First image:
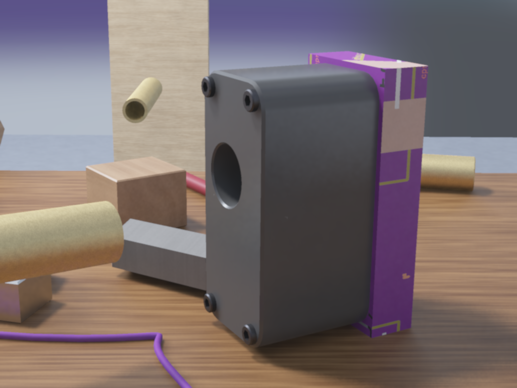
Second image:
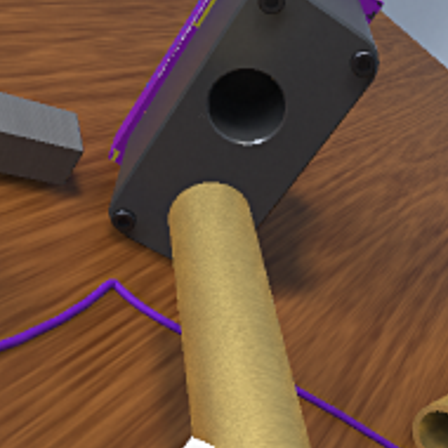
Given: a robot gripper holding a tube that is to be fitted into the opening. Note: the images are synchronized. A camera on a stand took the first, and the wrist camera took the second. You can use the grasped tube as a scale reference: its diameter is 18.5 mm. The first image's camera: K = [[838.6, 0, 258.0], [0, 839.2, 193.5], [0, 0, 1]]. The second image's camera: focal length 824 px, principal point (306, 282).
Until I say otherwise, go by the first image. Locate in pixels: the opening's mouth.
(225, 175)

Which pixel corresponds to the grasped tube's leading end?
(109, 231)

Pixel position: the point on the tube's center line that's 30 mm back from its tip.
(10, 247)

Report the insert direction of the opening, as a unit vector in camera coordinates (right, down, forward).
[0.87, -0.13, 0.47]

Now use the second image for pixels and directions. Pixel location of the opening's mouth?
(246, 107)

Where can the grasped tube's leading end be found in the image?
(209, 217)

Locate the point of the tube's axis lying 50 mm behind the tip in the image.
(237, 369)

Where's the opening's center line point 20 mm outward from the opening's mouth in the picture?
(246, 141)

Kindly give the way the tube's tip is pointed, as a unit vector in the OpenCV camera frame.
[-0.19, -0.60, 0.77]

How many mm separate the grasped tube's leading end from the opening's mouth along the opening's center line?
38.3 mm

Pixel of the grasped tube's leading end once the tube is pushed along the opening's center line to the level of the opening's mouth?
(216, 142)

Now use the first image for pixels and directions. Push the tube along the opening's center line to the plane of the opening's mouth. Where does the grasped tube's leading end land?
(224, 213)

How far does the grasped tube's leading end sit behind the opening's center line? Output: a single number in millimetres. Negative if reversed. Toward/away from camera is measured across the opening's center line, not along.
5.2

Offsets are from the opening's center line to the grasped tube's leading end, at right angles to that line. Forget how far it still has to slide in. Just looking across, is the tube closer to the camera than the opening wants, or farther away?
farther away

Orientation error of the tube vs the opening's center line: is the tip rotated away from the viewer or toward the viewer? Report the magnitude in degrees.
Away, 8 deg

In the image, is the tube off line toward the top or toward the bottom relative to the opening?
Toward the bottom

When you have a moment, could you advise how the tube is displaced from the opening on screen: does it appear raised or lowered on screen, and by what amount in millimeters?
Lowered, 11.8 mm
